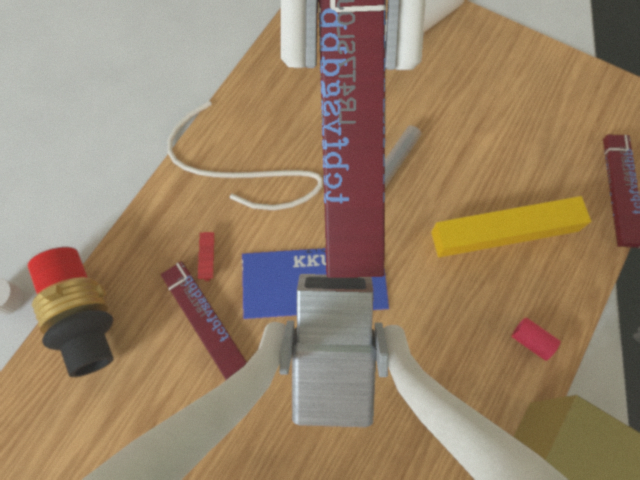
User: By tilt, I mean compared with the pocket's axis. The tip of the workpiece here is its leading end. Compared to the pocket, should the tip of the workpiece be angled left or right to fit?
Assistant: Left.

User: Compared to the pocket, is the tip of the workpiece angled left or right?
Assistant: Right.

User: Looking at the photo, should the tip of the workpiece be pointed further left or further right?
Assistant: It should be pointed further left.

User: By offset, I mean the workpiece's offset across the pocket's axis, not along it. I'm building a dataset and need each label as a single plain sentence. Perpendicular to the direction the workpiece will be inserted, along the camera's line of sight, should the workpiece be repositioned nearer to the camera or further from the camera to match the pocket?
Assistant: It should be repositioned nearer to the camera.

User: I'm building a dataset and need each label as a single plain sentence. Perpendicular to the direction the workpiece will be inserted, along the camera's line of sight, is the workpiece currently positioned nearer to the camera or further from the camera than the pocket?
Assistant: It is positioned further from the camera.

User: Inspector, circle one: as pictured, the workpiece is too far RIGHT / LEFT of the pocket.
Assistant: Right

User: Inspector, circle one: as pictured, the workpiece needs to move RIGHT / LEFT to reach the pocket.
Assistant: Left

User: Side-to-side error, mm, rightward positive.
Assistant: 5.5 mm
